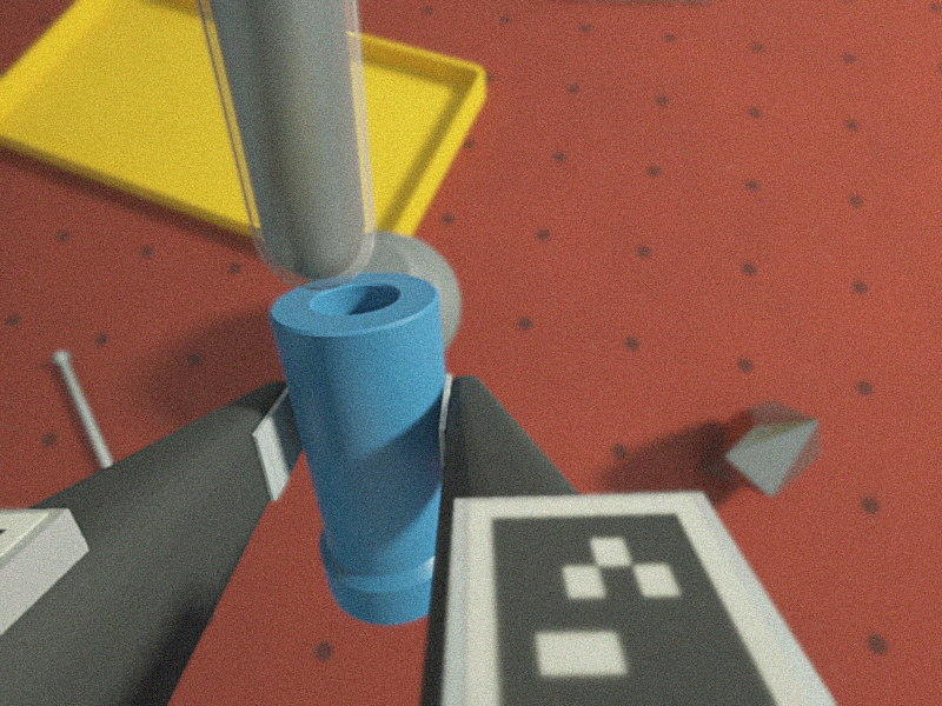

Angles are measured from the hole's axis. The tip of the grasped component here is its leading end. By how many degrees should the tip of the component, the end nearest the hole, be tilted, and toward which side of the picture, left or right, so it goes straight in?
2° to the right
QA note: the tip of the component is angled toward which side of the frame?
Left
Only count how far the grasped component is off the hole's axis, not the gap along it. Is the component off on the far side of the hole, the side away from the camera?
No
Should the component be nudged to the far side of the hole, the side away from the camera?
Yes
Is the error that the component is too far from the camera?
No
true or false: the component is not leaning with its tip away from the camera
false
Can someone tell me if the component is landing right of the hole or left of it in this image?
It's landing left of it.
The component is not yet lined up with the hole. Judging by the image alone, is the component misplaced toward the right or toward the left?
Toward the left
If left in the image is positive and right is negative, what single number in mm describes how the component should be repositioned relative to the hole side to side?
-2.8 mm
